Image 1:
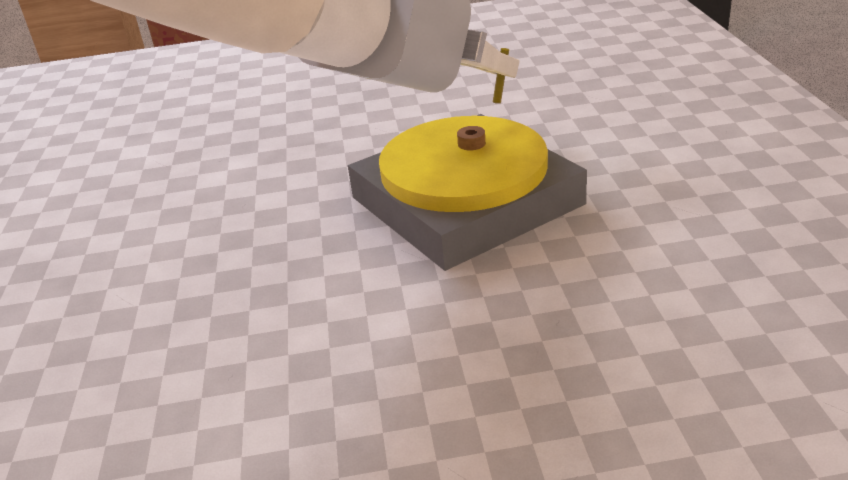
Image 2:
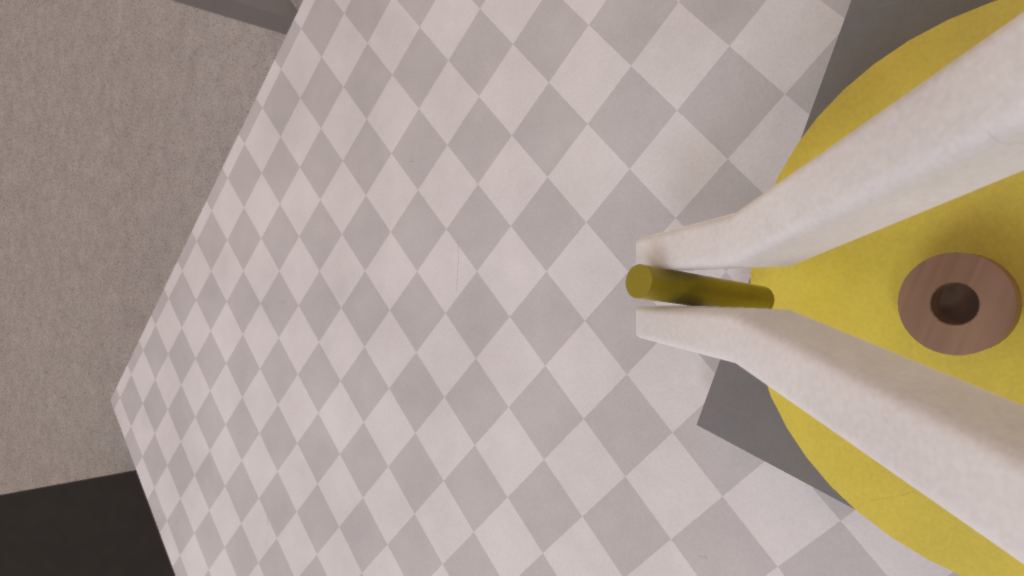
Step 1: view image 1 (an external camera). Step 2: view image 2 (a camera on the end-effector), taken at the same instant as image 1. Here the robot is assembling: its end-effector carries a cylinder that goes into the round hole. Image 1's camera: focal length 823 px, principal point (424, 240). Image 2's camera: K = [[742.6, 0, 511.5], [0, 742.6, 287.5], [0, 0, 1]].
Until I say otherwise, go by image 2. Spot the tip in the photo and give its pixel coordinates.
(761, 300)
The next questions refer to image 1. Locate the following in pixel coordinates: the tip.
(496, 102)
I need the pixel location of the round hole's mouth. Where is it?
(470, 132)
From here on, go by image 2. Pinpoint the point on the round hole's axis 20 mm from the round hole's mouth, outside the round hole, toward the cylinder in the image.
(930, 305)
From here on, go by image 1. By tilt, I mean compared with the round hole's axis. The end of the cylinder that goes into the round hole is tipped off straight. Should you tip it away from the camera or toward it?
away
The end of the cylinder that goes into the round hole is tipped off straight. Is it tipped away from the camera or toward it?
toward
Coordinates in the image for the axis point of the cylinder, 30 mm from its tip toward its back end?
(503, 58)
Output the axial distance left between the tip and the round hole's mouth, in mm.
8 mm
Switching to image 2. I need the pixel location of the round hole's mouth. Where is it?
(954, 303)
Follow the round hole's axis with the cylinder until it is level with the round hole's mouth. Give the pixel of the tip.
(775, 300)
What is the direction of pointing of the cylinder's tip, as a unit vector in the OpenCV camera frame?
[0.78, 0.10, 0.62]
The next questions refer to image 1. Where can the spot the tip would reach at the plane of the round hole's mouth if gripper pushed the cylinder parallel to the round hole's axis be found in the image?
(497, 112)
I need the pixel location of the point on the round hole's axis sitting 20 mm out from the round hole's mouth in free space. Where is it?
(469, 103)
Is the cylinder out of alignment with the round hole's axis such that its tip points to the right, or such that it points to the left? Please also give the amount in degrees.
left, 11.1°
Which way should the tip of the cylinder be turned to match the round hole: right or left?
Right
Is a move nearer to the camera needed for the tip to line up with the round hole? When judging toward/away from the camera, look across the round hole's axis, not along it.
yes
